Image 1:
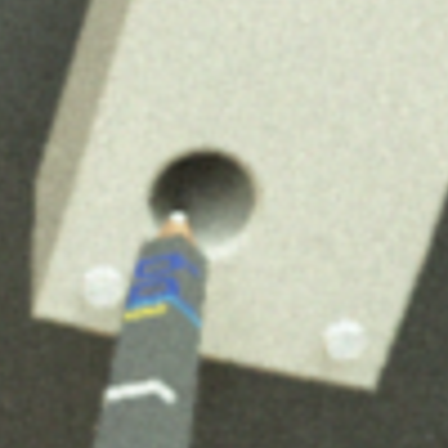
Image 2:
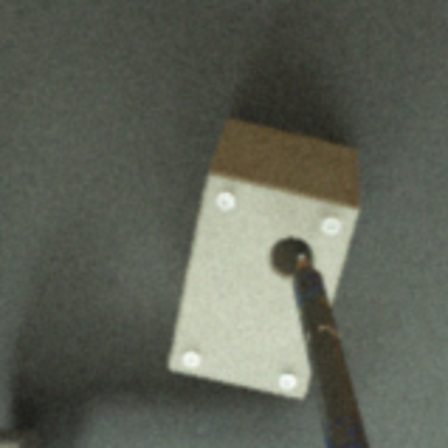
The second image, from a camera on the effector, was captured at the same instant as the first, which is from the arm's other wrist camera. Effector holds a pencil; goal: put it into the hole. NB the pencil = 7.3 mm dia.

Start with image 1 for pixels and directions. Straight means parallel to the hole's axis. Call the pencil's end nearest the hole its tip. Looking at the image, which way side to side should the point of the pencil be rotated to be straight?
Left
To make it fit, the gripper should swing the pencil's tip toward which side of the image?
Left
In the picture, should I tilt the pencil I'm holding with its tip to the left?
Yes
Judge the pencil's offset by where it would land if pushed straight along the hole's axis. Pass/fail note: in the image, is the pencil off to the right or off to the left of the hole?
Off to the left
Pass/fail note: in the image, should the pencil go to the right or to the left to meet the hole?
To the right
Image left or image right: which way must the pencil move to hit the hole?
Image right
